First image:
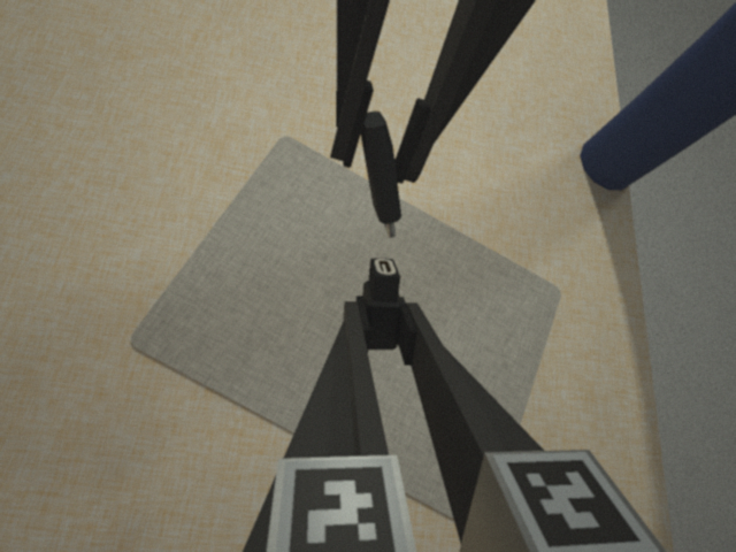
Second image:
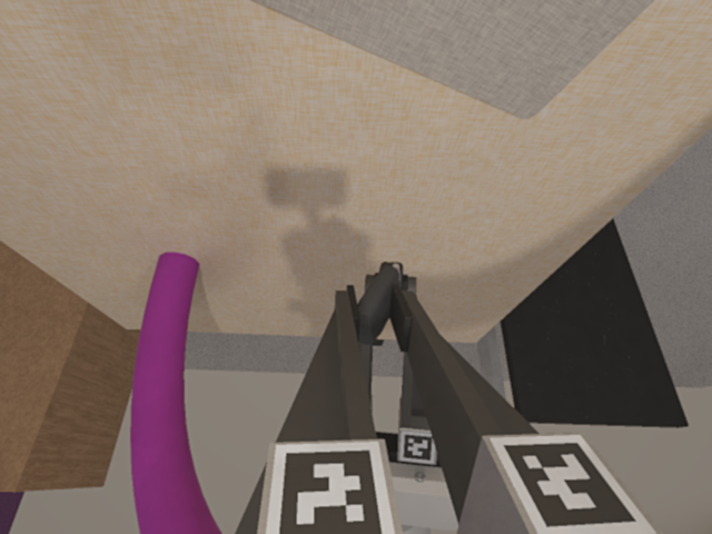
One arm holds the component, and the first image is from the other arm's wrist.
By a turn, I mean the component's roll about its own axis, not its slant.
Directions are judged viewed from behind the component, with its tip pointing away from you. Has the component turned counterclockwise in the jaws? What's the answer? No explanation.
Yes

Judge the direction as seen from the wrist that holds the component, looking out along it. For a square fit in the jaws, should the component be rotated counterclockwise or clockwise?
Clockwise

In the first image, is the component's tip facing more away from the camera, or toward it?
Away
